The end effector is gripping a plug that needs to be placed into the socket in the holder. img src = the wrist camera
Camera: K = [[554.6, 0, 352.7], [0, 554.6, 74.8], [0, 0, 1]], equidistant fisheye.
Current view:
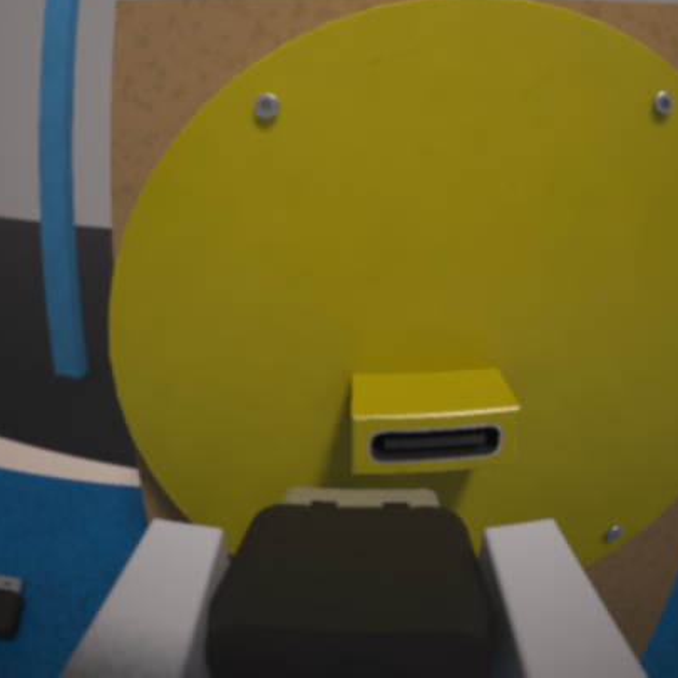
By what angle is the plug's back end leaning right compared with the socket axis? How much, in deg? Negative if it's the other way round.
-1

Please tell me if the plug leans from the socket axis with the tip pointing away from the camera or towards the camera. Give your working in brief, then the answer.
Tip at (360, 505)
30 mm back along its center line: (350, 637)
If it were straight, that would be at (364, 677)
The difference has a component of 36.0 px towards the camera
At about 5.45 px/mm, that's 36.0 / 5.45 = 6.6 mm
Its back end leans asin(6.6 / 30) = 13° that way, so its tip points away from the camera
Final answer: away

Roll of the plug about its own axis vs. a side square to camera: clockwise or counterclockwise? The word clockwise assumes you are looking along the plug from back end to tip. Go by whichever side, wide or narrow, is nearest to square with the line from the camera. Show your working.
Across its tip, its midline runs from (285, 502) to (436, 504)
Square to the camera, that would run from (285, 499) to (436, 507)
So it's rolled about 3° counterclockwise
Final answer: counterclockwise

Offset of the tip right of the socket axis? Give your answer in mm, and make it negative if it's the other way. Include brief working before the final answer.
Tip at (360, 505), socket at (436, 444)
Gap along the axis ≈ 15.5 mm
Pushed straight in, it lands at (359, 448)
Its miss has a component of 76.6 px left
Scale that way ≈ 6.27 px/mm
Offset = 76.6 / 6.27 = 12.2 mm
Final answer: -12.2
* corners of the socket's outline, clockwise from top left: (371, 432), (501, 424), (498, 453), (370, 461)
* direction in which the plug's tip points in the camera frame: [0.04, 0.30, 0.95]
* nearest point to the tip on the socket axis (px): (451, 500)
